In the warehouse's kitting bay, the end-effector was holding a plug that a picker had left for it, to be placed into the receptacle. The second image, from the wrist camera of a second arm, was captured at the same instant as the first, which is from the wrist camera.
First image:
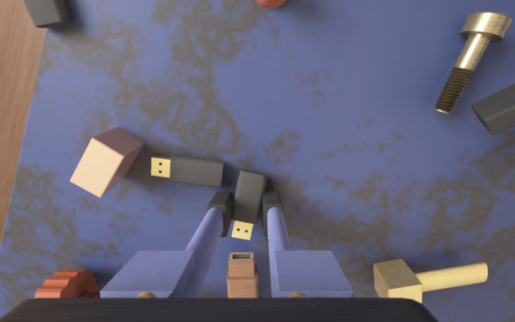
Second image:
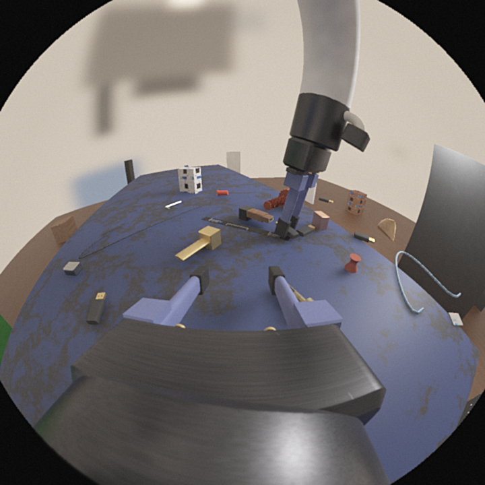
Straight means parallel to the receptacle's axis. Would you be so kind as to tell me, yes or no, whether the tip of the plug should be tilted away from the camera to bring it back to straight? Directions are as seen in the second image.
No
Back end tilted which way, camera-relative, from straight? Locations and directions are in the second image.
Toward the camera.
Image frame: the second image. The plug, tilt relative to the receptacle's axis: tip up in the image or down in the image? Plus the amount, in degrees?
14° up
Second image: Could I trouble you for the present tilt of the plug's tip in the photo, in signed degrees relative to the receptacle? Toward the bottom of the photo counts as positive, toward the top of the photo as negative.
-14°
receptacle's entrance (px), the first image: (241, 256)
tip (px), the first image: (240, 237)
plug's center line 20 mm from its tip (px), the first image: (246, 208)
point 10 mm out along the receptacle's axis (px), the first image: (241, 243)
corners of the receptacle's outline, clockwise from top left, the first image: (232, 253), (251, 253), (251, 258), (231, 259)
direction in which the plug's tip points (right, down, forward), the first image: [-0.20, 0.97, 0.16]
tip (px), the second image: (277, 222)
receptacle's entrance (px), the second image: (270, 219)
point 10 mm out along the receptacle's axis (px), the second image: (275, 221)
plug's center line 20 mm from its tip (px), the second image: (285, 228)
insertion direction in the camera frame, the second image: [-0.75, -0.37, 0.56]
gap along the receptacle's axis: 14.7 mm
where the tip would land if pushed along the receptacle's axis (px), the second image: (270, 220)
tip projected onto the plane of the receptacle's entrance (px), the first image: (241, 255)
